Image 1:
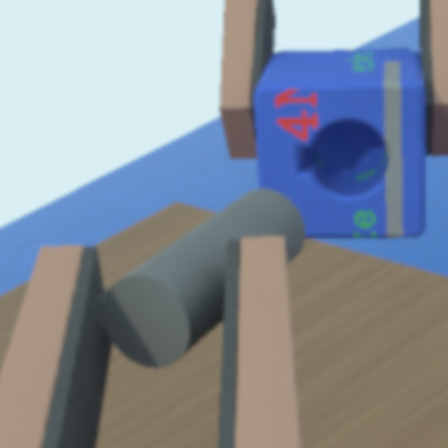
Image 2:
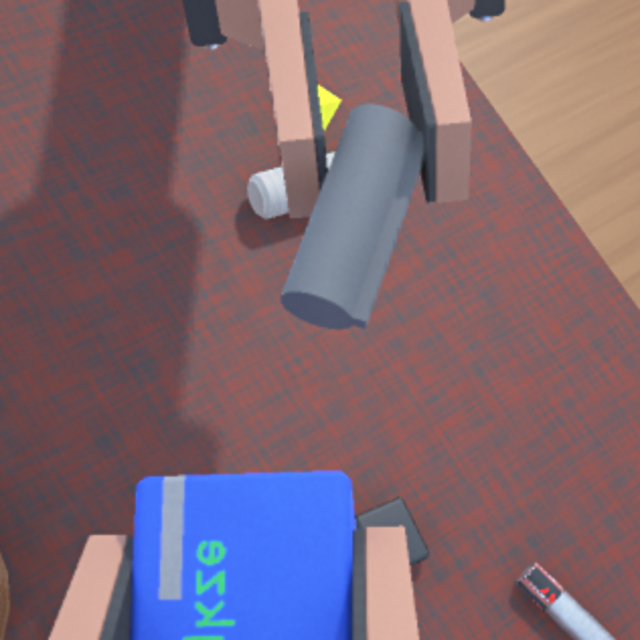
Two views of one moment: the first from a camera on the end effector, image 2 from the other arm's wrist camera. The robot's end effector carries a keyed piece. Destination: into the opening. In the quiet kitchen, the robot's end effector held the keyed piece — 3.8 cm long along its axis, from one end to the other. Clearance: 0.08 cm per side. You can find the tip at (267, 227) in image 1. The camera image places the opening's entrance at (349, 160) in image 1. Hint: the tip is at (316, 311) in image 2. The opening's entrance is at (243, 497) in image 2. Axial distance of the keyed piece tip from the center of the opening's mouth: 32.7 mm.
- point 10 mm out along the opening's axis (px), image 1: (347, 176)
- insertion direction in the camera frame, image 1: [0.06, -0.26, 0.96]
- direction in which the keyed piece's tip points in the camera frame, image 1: [0.39, -0.25, 0.89]
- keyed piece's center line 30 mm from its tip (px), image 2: (369, 164)
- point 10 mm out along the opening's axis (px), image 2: (244, 437)
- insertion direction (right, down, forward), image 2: [0.03, 0.95, -0.32]
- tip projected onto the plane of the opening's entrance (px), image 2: (319, 496)
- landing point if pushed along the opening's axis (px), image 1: (285, 167)

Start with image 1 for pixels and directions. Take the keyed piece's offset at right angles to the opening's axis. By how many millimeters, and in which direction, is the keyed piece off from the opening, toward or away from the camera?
3.9 mm away from the camera

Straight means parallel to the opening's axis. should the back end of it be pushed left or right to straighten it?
right

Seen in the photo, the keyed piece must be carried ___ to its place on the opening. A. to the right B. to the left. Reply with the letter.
A

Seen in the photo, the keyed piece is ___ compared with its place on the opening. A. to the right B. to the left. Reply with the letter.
B

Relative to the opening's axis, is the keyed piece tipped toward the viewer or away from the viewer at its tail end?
away

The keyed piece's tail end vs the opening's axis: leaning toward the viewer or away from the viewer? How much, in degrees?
away, 4 degrees
